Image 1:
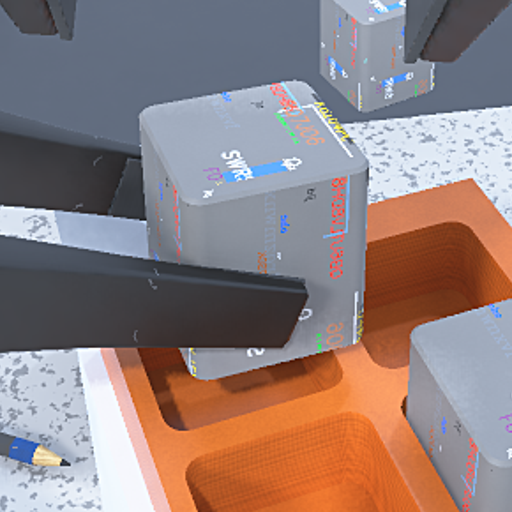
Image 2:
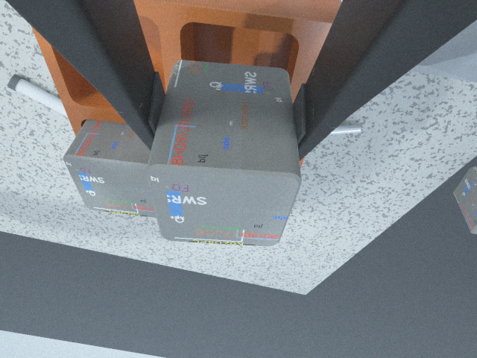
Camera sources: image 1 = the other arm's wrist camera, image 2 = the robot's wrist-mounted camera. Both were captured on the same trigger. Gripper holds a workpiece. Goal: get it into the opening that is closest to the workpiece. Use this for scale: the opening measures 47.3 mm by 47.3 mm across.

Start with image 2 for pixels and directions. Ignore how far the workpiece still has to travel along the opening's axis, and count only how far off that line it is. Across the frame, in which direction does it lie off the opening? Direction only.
left

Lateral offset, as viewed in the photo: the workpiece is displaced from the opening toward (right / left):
Left

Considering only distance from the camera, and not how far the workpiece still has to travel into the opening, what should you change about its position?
Move it closer to the camera

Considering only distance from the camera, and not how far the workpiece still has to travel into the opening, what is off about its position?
It is too far from the camera

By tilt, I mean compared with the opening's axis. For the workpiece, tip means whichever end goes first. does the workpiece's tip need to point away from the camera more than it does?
yes

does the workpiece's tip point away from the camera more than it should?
no

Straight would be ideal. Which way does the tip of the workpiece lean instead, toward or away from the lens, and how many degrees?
Toward the lens, 2.3°

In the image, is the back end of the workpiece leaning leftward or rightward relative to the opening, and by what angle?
Rightward, 4.3°
